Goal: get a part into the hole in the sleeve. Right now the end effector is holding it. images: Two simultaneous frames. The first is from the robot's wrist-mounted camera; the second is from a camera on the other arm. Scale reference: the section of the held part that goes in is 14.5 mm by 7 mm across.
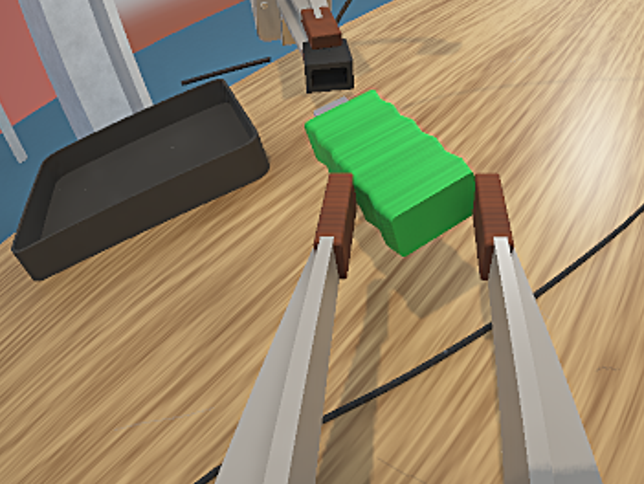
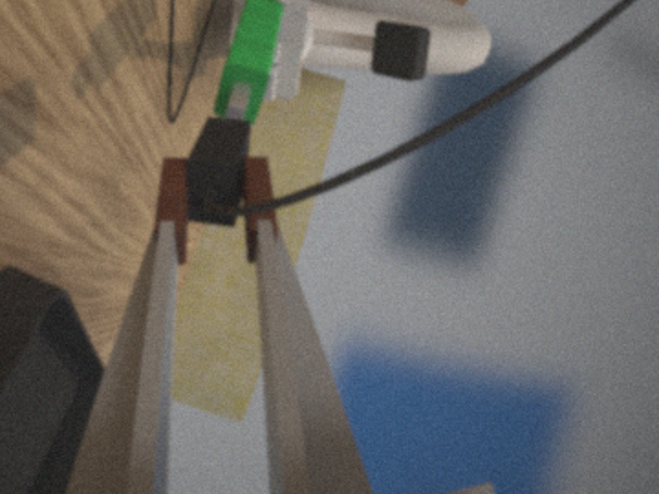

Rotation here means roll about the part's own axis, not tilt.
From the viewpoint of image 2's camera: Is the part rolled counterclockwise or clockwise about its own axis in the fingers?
Clockwise
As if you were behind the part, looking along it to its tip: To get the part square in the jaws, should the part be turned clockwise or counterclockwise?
Clockwise
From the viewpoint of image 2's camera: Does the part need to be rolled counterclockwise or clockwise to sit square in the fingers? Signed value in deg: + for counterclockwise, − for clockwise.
11
